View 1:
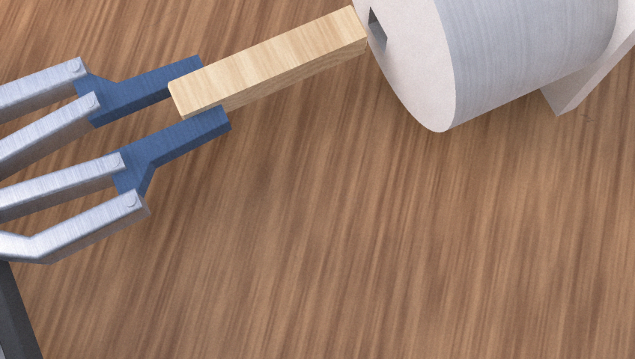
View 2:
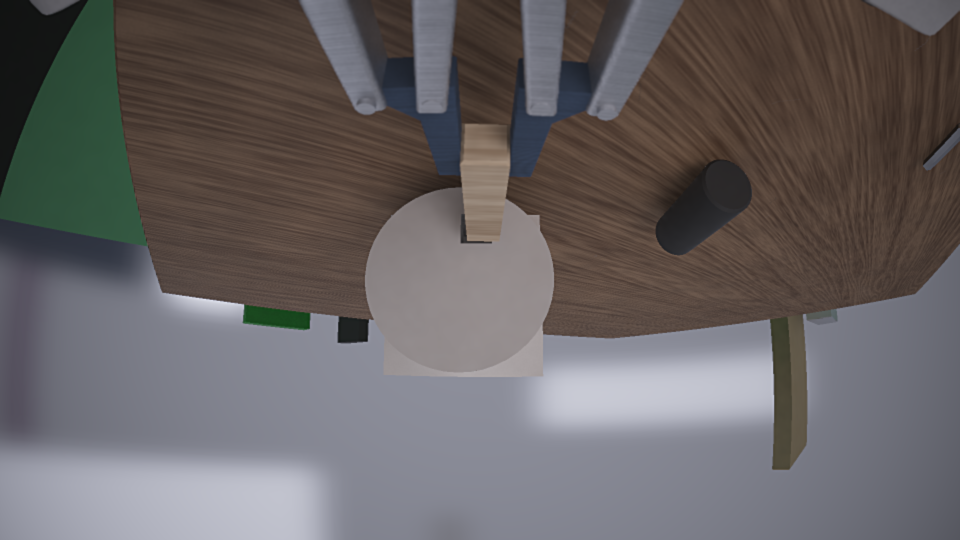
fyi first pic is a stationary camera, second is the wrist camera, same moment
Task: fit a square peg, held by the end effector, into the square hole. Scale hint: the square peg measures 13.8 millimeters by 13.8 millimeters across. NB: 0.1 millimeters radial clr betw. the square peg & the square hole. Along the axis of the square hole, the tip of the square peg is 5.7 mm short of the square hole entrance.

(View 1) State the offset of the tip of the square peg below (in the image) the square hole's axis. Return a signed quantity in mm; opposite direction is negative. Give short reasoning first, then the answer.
Tip at (359, 28), square hole at (377, 30)
Gap along the axis ≈ 5.7 mm
Pushed straight in, it lands at (373, 22)
Its miss has a component of 9.4 px toward the top of the picture
Scale that way ≈ 2.73 px/mm
Offset = 9.4 / 2.73 = 3.4 mm
So: -3.4
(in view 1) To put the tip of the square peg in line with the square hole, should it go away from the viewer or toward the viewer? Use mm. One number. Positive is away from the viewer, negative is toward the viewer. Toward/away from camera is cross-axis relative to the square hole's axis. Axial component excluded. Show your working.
View 1: tip at (359, 28), square hole at (377, 30)
View 2: tip at (483, 226), square hole at (476, 228)
Let g be the gap along the axis, d the offset away from view 1's camera, and s the offset downward in view 1
s ≈ -3.4 mm
In view 1 it looks 5.6 mm out along the axis: 0.96 g + 0.27 d = 5.6
In view 2 it looks 0.8 mm out along the axis: 0.32 g + 0.85 d + 0.42 s = 0.8
Solving: g = 5.7 mm, d = 0.5 mm
So: -0.5
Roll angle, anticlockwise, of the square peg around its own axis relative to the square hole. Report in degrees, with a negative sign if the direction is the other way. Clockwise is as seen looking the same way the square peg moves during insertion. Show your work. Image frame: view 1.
Across its tip, its midline runs from (352, 15) to (366, 41)
Matched to the square hole, that would run from (352, 15) to (367, 41)
So it's rolled about 1° clockwise
So: -1
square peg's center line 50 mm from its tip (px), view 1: (235, 81)
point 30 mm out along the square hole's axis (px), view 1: (304, 62)
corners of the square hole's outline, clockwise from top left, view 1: (370, 6), (387, 37), (384, 55), (367, 24)
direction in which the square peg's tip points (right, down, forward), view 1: [0.90, -0.41, 0.11]
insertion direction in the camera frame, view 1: [0.90, -0.41, 0.11]
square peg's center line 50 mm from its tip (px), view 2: (484, 177)
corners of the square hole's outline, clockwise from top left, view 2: (460, 214), (491, 214), (491, 243), (460, 243)
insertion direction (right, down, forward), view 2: [0.00, 0.23, 0.97]
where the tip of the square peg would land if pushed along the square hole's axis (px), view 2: (483, 230)
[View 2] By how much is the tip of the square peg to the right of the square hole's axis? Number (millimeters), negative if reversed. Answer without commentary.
+3.3
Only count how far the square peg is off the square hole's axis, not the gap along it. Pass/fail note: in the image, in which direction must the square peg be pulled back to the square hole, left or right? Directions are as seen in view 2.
Left
